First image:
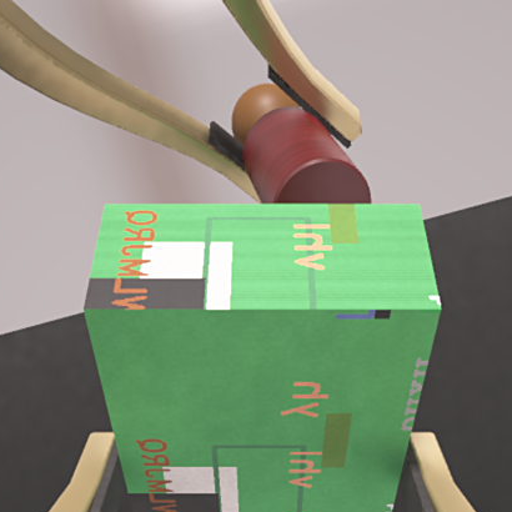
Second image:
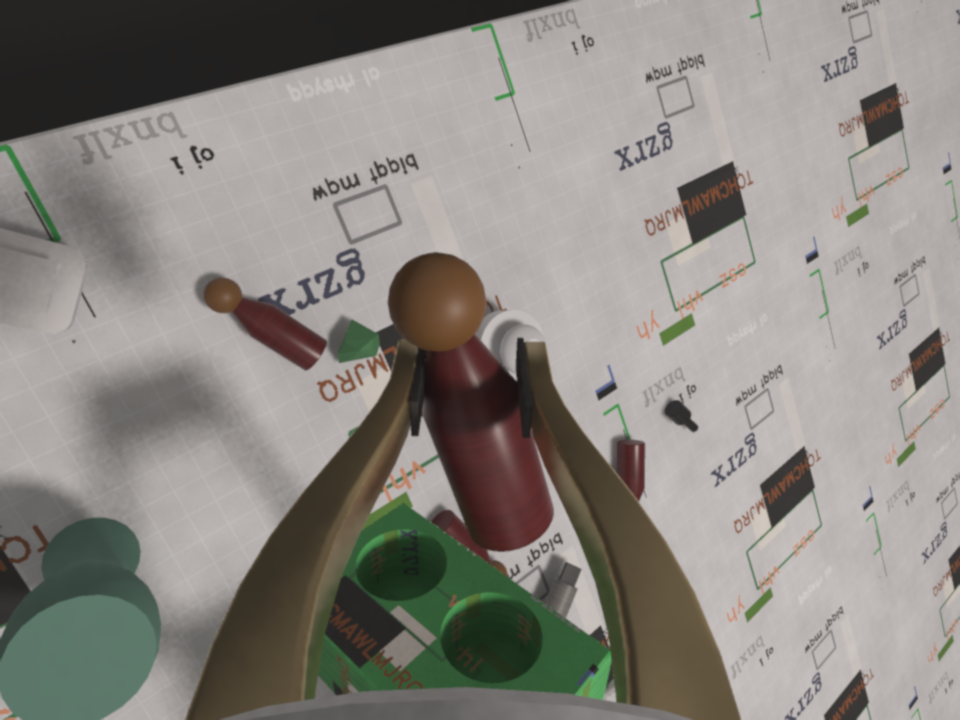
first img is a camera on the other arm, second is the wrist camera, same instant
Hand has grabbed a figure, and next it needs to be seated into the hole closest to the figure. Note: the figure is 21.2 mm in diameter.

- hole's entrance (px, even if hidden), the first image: (296, 326)
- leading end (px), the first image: (322, 210)
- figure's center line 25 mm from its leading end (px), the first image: (295, 167)
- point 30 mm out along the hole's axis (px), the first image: (292, 223)
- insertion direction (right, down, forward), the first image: [0.00, 0.79, -0.61]
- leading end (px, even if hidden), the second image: (510, 518)
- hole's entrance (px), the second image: (491, 634)
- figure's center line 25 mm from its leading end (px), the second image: (483, 436)
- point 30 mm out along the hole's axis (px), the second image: (495, 552)
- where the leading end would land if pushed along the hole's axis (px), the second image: (504, 616)
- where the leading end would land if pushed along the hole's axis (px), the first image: (332, 331)
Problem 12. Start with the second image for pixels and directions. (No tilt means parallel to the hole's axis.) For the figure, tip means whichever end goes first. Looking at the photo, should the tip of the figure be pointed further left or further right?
It should be pointed further left.
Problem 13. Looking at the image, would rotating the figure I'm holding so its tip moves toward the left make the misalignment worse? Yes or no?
No
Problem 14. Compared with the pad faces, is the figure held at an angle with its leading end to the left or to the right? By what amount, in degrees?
17° right
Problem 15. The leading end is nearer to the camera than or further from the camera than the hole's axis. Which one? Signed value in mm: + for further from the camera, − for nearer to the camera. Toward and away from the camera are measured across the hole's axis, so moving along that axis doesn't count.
5.7
